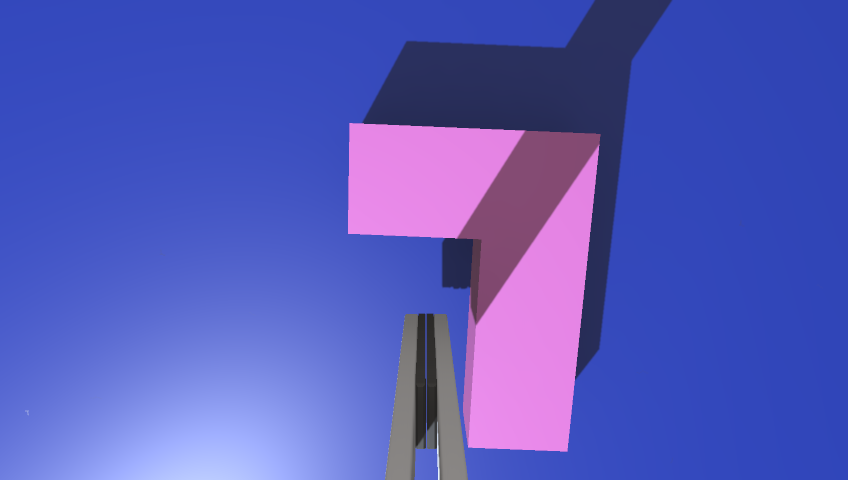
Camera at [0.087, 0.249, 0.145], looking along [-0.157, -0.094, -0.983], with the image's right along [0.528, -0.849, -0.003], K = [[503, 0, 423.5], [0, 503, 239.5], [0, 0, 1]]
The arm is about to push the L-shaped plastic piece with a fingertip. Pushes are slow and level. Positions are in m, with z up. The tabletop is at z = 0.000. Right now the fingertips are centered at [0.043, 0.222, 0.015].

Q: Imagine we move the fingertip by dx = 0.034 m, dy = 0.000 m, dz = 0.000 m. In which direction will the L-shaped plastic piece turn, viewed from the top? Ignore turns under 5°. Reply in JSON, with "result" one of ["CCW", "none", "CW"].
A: {"result": "none"}

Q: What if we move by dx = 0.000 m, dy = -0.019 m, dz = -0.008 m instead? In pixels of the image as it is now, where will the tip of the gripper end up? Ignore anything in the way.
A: [482, 360]

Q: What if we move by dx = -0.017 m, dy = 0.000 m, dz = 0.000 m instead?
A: [393, 386]
